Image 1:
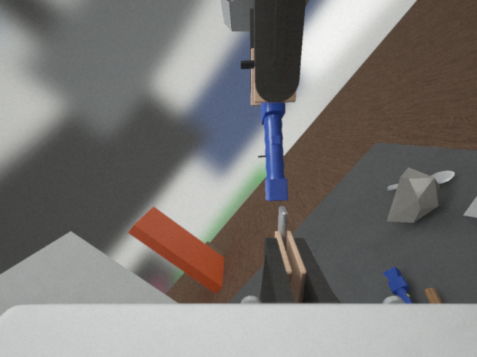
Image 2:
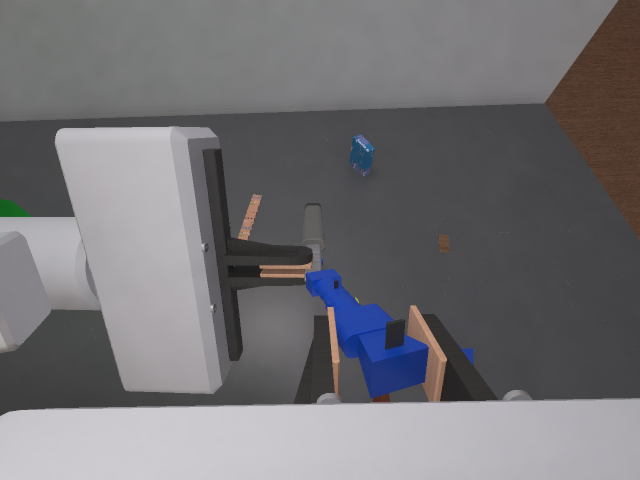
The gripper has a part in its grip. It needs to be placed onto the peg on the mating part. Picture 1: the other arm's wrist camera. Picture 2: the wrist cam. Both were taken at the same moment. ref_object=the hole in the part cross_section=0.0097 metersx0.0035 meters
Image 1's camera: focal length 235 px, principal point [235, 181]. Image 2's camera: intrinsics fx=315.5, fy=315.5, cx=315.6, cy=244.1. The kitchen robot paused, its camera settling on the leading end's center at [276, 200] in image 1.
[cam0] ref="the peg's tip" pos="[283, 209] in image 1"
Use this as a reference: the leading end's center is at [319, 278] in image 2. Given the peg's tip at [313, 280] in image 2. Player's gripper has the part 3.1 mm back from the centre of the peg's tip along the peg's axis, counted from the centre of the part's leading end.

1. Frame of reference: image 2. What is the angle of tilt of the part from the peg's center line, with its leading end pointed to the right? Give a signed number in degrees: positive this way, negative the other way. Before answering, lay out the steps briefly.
Leading end at [319, 278]
50 mm back along its center line: [369, 335]
If it were straight, that would be at [323, 344]
The difference has a component of 46.8 px to the right
At about 2.96 px/mm, that's 46.8 / 2.96 = 15.8 mm
Its tail end leans asin(15.8 / 50) = 18° that way, so its leading end points to the left
Answer: -18

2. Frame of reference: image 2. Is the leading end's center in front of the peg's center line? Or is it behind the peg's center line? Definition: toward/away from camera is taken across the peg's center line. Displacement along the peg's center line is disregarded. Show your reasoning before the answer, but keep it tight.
Image 2: leading end at [319, 278], peg at [313, 280]
Image 1: leading end at [276, 200], peg at [283, 209]
Let g be the gap along the axis, d the offset away from image 2's camera, and s the offset to the right in image 2
s ≈ 3.2 mm
In image 2 it looks -1.1 mm out along the axis: 0.44 g + 0.9 d - 0.02 s = -1.1
In image 1 it looks 3.9 mm out along the axis: 0.93 g + 0.08 d + 0.36 s = 3.9
Solving: g = 3.2 mm, d = -2.7 mm
Answer: in front

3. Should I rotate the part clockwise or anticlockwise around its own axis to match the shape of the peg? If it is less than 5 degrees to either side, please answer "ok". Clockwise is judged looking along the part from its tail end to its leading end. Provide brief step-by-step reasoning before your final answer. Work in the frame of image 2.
Across its leading end, its midline runs from [305, 280] to [333, 276]
Matched to the peg, that would run from [305, 280] to [333, 276]
So it's rolled about 0°
Answer: ok

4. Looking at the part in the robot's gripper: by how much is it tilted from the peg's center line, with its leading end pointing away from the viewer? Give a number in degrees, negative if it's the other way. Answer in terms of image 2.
1

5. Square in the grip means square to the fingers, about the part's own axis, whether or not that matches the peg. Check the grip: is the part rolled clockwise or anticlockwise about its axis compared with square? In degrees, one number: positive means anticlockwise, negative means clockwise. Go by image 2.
1

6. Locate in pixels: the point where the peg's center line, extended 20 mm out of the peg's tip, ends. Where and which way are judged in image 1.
[285, 165]

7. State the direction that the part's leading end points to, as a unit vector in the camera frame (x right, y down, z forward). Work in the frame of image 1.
[0.04, 1.00, -0.05]

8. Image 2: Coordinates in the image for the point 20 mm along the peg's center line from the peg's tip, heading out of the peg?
[313, 301]

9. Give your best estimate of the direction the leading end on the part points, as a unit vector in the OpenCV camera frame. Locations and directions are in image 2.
[-0.33, -0.29, 0.90]

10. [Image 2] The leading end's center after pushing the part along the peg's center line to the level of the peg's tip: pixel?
[319, 275]

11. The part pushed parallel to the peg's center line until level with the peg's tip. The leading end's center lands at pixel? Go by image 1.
[276, 206]

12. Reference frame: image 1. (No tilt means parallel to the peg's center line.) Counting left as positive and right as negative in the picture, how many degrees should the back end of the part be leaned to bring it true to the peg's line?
-5°

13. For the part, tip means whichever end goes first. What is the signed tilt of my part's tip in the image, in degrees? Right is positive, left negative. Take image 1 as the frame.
5°
